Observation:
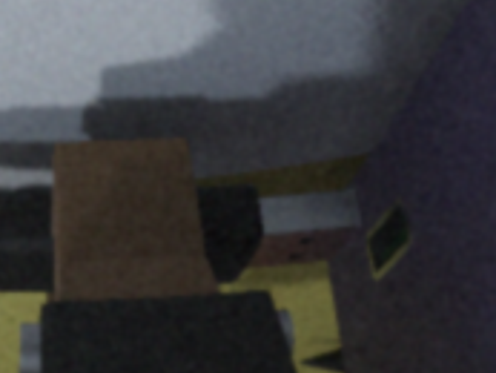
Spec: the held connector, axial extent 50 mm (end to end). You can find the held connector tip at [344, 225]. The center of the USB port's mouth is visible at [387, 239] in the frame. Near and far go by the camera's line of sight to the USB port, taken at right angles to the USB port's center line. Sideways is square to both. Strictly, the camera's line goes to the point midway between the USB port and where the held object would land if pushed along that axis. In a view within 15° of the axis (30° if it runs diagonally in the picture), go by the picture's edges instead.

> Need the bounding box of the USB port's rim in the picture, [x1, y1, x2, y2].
[368, 201, 409, 274]
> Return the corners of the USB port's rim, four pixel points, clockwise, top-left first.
[400, 201], [409, 239], [375, 274], [368, 239]
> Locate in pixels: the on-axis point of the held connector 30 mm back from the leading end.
[87, 244]
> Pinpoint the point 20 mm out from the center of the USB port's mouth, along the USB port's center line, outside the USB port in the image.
[234, 257]
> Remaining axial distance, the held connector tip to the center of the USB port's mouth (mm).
8.2 mm
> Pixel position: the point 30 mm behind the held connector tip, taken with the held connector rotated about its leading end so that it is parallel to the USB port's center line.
[87, 245]
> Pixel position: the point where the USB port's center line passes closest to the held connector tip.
[326, 247]
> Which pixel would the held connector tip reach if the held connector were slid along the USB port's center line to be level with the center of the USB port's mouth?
[408, 217]
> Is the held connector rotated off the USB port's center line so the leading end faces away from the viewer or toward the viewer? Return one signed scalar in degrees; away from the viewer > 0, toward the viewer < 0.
0
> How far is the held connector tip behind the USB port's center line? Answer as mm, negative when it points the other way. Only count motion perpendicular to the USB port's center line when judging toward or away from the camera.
-7.1
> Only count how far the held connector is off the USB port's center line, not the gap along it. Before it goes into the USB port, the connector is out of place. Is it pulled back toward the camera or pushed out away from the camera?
Pulled back
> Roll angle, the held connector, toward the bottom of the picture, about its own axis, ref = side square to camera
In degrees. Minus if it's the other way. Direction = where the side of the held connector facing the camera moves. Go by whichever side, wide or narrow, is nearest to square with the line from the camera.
-20
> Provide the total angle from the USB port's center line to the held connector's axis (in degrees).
0°
